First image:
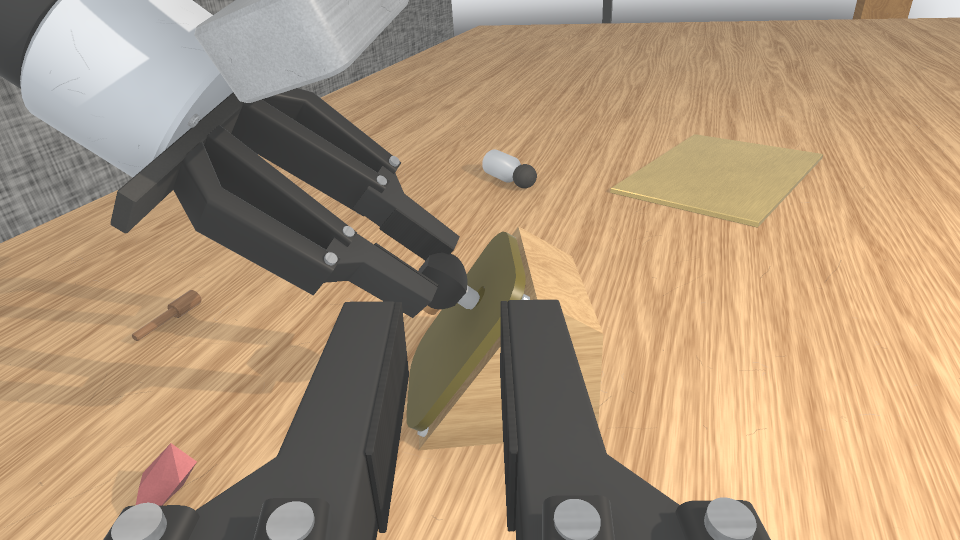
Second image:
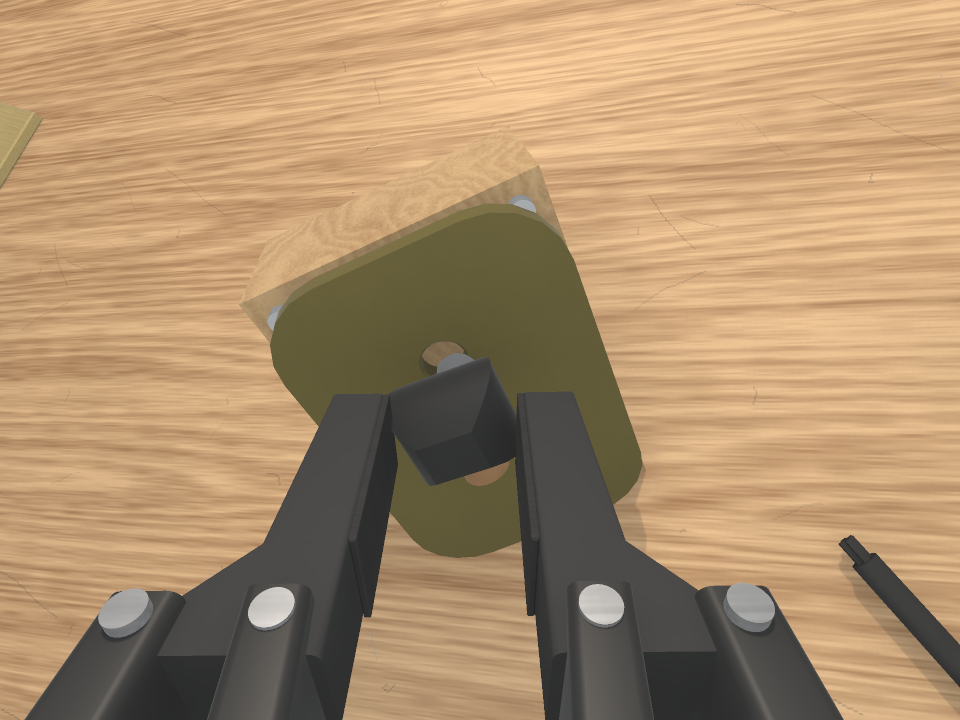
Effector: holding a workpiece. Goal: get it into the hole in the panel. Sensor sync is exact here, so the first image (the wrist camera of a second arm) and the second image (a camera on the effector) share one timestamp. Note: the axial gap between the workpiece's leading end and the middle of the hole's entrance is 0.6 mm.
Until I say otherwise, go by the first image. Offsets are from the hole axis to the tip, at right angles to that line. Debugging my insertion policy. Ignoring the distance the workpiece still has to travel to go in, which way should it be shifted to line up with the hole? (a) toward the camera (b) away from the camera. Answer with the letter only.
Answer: b

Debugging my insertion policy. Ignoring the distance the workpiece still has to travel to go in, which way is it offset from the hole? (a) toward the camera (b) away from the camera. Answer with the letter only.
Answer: a

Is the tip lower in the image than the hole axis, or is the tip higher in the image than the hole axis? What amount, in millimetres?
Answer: lower, 3 mm

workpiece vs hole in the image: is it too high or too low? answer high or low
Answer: low

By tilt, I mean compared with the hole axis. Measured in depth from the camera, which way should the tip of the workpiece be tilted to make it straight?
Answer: Away from the camera

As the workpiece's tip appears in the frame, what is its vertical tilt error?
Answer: Tip tilted down
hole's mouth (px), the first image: x=478, y=296
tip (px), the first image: x=474, y=302
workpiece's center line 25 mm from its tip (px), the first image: x=428, y=270
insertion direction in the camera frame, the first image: [0.84, 0.44, 0.30]
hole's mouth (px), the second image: x=444, y=361
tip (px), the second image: x=458, y=367
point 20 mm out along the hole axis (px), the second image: x=453, y=426
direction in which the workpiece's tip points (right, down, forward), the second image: [0.00, -0.54, 0.84]
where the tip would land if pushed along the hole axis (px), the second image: x=458, y=365
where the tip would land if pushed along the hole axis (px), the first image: x=476, y=303

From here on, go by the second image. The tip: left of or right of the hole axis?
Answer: right
